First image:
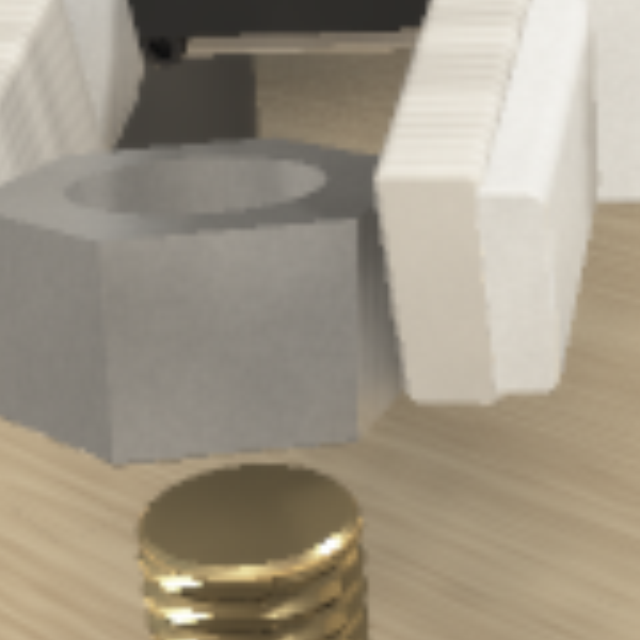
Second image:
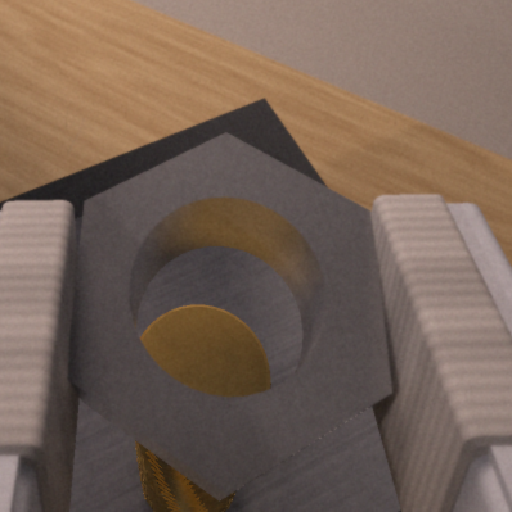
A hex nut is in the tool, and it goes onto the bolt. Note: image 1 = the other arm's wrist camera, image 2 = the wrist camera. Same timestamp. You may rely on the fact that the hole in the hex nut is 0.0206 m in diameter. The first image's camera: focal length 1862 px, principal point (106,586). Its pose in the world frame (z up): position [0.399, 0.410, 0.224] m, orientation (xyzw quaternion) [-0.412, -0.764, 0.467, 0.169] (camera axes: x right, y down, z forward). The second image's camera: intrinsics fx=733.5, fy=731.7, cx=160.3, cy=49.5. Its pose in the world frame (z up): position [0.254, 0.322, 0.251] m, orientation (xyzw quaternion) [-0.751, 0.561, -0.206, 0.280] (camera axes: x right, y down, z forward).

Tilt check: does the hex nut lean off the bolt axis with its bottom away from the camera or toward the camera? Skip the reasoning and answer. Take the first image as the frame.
Toward

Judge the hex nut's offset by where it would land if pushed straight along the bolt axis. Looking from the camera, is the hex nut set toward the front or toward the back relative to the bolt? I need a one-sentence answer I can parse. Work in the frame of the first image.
It is set toward the front.

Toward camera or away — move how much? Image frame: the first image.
0.8 mm away from the camera.

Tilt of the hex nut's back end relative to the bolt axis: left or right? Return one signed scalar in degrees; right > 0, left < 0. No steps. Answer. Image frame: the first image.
3

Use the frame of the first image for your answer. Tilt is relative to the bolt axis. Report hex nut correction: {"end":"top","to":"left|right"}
{"end":"top","to":"left"}

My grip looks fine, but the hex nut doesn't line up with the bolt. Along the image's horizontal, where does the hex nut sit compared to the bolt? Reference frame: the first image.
To the left of it.

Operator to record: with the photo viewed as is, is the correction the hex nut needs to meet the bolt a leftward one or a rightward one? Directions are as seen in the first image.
Rightward
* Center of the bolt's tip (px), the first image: (246,512)
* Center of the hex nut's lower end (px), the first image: (204,390)
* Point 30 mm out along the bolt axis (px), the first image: (213,176)
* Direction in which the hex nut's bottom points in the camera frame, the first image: [0.07, 0.91, 0.41]
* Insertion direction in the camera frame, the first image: [0.13, 0.85, 0.51]
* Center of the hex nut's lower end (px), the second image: (219,327)
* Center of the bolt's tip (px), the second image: (200,372)
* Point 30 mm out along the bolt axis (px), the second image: (210,281)
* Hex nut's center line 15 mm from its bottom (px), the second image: (226,294)
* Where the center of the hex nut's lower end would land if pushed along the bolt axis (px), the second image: (214,360)
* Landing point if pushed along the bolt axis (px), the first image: (218,520)
